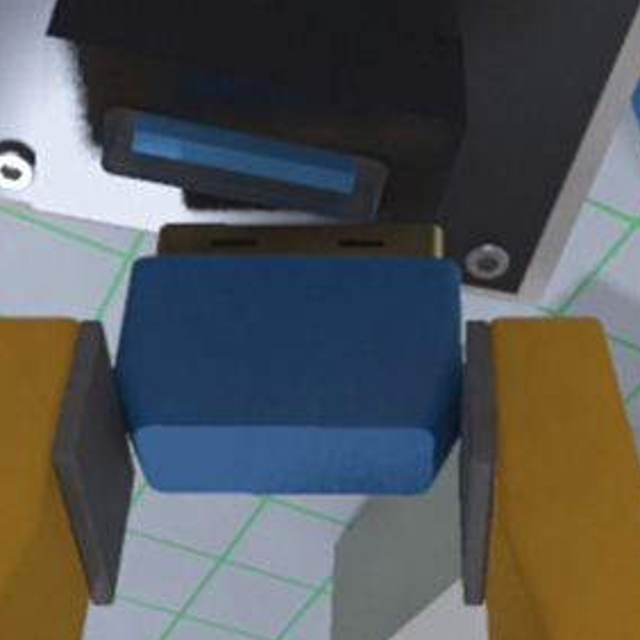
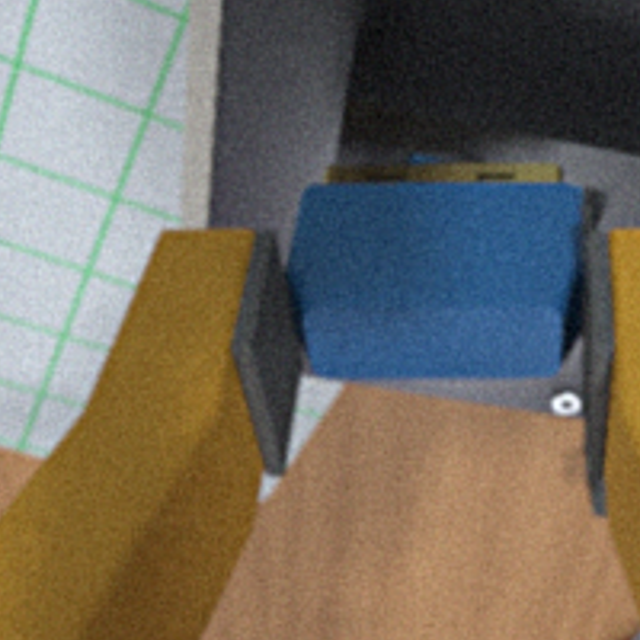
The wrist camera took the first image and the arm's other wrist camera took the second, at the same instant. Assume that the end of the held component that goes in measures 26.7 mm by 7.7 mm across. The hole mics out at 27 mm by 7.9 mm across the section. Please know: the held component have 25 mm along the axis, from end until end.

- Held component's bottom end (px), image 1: [301, 250]
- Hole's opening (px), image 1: [244, 167]
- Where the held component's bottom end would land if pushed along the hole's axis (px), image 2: [447, 159]
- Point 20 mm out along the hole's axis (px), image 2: [491, 317]
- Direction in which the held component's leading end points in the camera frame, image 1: [0.01, -0.79, 0.61]

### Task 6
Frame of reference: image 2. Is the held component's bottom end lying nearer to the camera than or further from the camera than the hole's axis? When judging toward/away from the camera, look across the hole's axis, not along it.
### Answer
Nearer

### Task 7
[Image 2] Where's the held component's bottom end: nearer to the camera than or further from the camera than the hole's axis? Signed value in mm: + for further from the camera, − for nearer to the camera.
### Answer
-5.2
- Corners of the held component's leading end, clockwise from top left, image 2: [323, 163], [563, 161], [562, 216], [331, 217]
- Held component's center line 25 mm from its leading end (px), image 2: [434, 343]
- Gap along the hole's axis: 5.5 mm
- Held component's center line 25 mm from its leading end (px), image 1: [286, 459]
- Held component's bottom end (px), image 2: [445, 190]
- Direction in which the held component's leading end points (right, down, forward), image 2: [-0.01, -0.68, 0.73]
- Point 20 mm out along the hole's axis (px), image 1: [227, 310]
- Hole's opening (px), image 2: [495, 195]
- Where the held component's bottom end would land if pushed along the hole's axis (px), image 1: [304, 214]

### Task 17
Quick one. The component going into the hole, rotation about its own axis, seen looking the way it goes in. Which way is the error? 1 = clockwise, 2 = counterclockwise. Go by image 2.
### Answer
2

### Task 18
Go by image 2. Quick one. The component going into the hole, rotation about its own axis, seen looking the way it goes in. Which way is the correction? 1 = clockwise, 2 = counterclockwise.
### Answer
1

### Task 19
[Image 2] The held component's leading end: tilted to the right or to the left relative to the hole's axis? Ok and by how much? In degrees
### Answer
Left, 0.2°

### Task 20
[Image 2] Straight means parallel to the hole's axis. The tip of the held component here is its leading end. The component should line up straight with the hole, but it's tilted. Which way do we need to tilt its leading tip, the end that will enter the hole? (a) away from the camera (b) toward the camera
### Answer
b

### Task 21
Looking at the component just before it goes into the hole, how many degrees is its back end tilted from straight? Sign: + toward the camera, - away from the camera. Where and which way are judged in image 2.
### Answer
+4.7°
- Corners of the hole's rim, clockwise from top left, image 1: [106, 105], [390, 163], [371, 225], [99, 172]

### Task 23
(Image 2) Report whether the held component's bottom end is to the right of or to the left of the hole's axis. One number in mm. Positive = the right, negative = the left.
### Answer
-5.9
